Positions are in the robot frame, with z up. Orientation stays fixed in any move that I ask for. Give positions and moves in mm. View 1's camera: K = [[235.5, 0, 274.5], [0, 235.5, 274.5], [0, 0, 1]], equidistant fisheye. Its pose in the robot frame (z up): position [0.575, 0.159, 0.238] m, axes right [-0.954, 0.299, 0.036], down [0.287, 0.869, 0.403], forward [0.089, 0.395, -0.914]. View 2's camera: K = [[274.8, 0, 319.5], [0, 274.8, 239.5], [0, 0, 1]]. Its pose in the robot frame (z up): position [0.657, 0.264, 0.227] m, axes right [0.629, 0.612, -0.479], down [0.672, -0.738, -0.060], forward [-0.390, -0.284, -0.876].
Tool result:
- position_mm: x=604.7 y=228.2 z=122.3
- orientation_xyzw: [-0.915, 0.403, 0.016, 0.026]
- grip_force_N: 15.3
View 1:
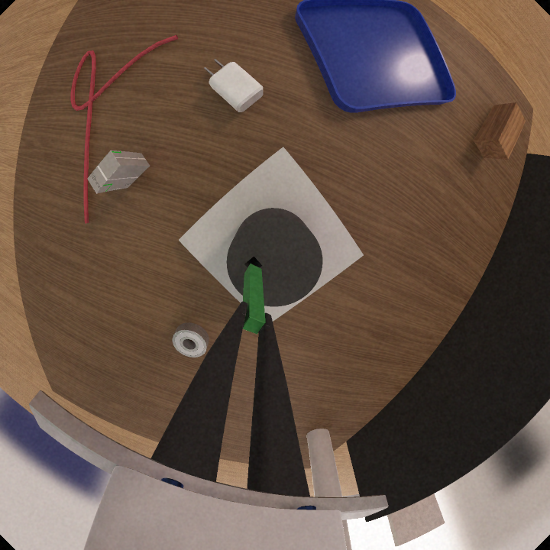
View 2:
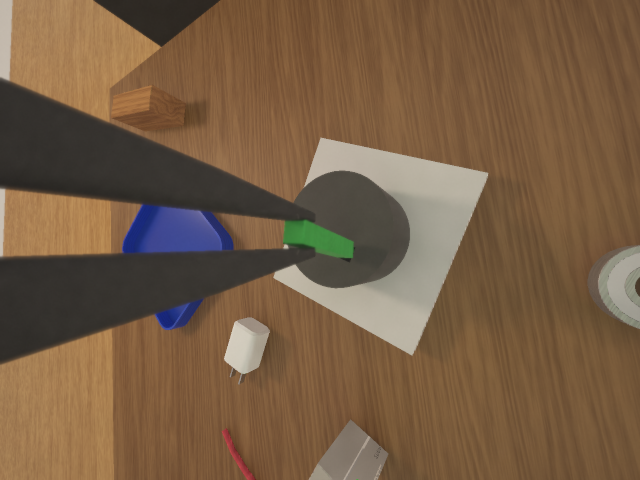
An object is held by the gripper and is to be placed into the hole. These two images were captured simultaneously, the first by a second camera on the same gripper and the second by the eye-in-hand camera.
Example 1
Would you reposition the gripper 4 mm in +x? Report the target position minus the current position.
x=4.0 y=0.0 z=0.0
